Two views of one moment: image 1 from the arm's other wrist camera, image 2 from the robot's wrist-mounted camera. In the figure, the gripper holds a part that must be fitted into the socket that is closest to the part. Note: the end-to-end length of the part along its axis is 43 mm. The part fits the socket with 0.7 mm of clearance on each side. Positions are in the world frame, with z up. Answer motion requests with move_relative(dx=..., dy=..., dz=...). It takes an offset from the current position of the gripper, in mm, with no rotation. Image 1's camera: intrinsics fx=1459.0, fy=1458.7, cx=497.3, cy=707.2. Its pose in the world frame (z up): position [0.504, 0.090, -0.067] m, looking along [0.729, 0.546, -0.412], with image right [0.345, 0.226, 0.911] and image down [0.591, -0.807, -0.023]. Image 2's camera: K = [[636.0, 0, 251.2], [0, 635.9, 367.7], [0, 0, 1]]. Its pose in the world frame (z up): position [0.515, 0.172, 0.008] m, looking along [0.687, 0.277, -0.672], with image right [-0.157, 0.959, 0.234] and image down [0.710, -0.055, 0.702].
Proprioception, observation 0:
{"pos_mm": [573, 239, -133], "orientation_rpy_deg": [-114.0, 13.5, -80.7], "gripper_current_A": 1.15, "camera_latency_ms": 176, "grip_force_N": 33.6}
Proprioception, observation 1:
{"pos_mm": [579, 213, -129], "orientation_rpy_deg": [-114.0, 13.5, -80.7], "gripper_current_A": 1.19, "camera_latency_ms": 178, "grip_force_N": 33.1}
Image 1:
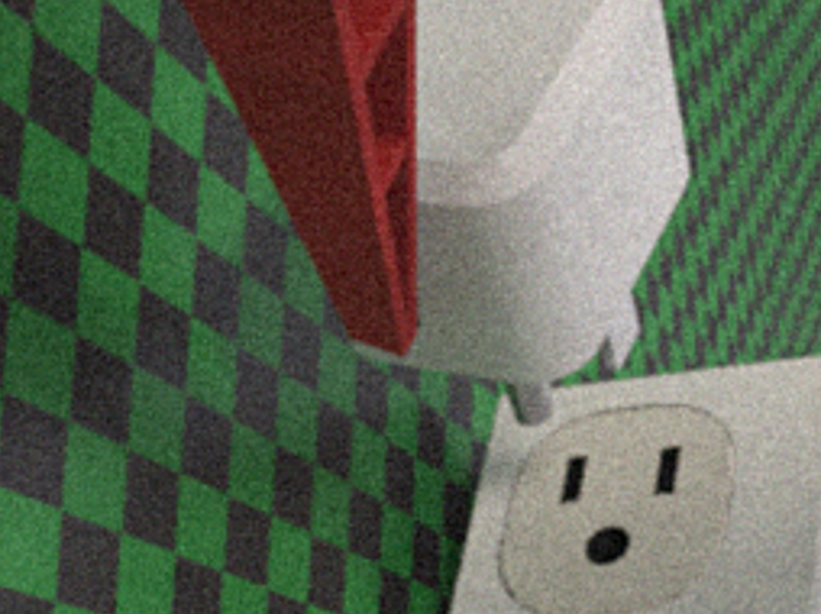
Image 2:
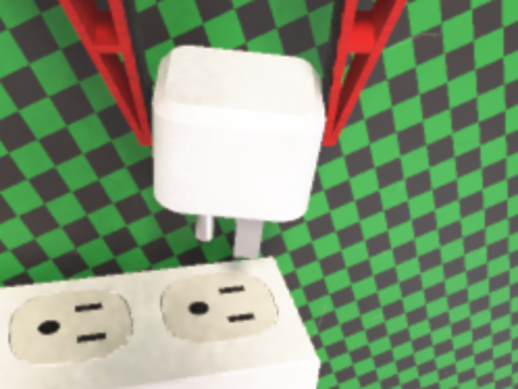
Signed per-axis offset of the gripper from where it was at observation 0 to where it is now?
[6, -26, 4]

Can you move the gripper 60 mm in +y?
move_relative(dx=0, dy=60, dz=0)
